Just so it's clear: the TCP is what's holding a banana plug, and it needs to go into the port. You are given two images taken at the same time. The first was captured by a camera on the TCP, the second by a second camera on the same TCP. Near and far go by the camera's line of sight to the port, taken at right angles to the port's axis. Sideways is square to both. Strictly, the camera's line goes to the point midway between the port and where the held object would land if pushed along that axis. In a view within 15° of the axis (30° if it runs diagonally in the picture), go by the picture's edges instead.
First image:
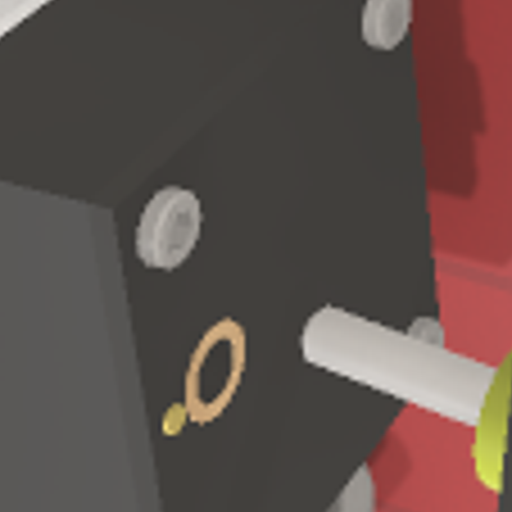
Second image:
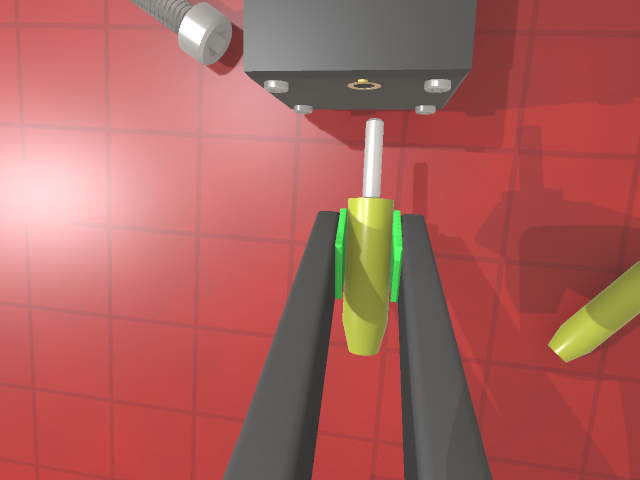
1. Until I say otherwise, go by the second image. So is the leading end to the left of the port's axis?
no

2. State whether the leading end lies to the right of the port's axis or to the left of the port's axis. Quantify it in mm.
2.7 mm right

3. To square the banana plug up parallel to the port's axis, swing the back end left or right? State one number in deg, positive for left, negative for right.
0

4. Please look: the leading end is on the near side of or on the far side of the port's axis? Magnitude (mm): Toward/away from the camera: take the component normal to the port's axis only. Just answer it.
3.5 mm to the far side

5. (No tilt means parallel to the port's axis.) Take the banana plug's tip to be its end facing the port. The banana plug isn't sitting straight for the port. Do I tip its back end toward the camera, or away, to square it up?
Away
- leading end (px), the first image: (314, 331)
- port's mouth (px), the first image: (215, 371)
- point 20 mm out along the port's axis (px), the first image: (453, 438)
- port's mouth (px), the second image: (364, 85)
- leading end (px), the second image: (375, 119)
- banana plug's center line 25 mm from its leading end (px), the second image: (369, 230)
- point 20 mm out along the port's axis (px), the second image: (360, 179)
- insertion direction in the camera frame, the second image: [0.03, -0.99, -0.15]
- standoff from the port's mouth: 6.6 mm
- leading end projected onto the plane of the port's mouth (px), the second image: (376, 89)
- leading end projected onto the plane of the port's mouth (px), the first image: (239, 311)

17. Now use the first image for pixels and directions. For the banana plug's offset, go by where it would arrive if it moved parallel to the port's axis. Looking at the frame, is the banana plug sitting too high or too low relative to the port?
Too high

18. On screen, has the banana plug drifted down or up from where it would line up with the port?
Up
